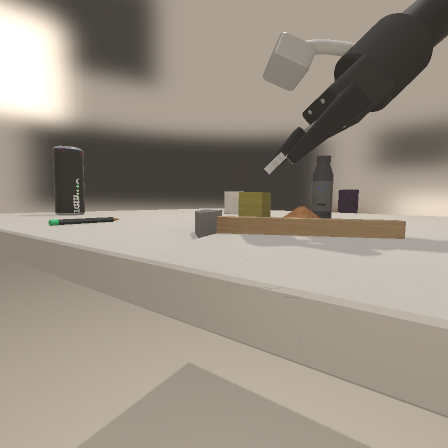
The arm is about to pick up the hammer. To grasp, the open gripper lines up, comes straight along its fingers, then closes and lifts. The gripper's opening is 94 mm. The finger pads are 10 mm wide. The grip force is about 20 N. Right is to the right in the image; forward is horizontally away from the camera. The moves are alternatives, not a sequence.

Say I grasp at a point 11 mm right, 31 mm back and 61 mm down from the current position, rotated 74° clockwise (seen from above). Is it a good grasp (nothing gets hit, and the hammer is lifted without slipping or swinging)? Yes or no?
No

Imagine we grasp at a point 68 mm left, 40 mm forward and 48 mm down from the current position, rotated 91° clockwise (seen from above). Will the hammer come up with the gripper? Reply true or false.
false

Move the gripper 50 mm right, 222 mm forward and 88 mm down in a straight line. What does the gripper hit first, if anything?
The table

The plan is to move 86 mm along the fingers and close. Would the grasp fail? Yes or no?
No

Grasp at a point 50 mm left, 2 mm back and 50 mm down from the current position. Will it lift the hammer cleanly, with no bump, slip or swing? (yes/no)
no

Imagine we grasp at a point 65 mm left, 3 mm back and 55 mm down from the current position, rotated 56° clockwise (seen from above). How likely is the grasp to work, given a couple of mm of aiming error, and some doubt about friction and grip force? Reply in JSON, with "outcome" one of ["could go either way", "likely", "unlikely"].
{"outcome": "could go either way"}

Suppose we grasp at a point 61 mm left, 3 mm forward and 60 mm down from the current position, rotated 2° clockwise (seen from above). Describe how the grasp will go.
It's held firmly, and lifts cleanly.
